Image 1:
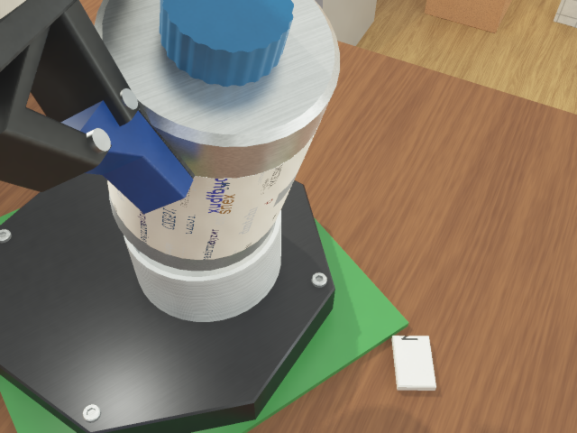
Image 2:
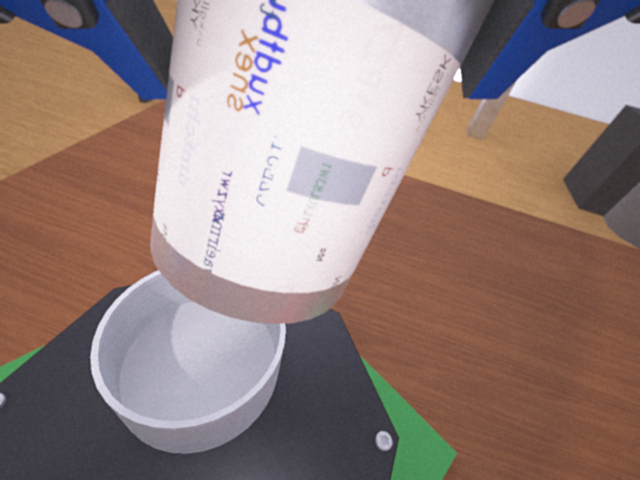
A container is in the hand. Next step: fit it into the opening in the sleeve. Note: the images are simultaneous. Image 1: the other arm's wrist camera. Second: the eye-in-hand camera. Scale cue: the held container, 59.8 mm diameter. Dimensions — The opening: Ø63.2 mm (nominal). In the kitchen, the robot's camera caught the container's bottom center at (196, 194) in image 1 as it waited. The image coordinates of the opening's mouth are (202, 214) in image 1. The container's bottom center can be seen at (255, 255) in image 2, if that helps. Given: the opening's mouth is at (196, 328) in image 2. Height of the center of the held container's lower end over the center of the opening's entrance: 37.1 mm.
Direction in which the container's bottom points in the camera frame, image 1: [-0.21, 0.42, 0.88]
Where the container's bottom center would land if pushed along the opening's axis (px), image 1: (206, 254)
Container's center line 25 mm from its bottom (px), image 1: (202, 159)
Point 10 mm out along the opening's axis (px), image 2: (193, 313)
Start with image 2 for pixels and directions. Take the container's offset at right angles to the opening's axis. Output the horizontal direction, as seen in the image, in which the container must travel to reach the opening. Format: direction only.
left
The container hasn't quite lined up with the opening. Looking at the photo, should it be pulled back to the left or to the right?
It should be pulled back to the left.
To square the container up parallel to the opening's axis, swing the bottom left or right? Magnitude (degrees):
14 degrees right
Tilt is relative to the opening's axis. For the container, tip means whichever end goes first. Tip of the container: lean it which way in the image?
Right
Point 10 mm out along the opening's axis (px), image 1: (199, 199)
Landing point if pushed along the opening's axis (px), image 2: (252, 317)
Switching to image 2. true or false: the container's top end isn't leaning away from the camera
false
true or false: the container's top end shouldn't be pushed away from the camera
true
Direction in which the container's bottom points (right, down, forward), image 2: [-0.35, 0.81, 0.47]
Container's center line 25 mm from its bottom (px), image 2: (277, 186)
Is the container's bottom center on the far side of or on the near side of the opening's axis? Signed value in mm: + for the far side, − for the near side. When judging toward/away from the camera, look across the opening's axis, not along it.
1.4
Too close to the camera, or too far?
Too far.
